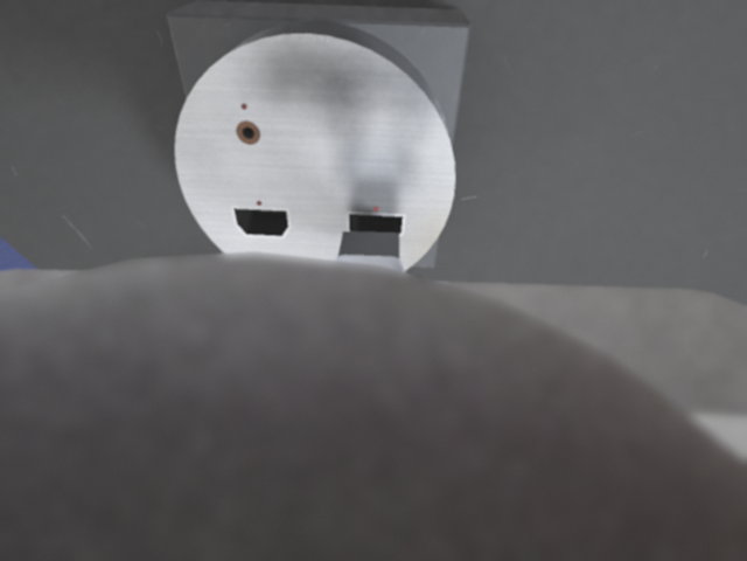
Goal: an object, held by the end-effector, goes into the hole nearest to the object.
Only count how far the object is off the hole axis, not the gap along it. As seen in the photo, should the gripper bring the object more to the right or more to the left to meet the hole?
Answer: It should bring it more to the right.
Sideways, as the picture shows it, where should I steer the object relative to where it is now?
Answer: Further right
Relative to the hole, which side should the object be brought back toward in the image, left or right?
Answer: Right
